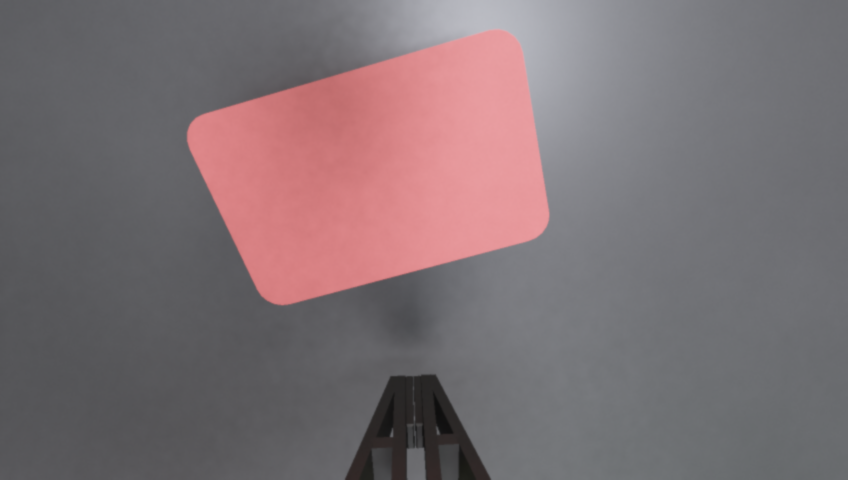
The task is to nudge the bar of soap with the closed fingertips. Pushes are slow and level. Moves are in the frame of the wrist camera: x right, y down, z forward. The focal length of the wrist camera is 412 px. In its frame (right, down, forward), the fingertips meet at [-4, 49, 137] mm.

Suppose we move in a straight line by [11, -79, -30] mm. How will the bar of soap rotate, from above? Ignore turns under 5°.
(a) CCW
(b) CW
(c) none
a
